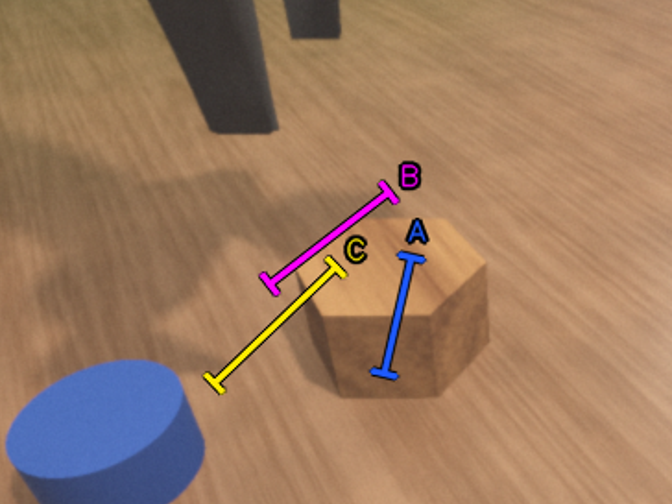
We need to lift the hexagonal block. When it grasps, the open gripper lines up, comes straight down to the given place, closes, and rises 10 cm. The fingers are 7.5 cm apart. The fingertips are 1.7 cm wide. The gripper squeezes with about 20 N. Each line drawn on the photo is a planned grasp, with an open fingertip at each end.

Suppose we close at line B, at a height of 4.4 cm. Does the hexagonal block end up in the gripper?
No
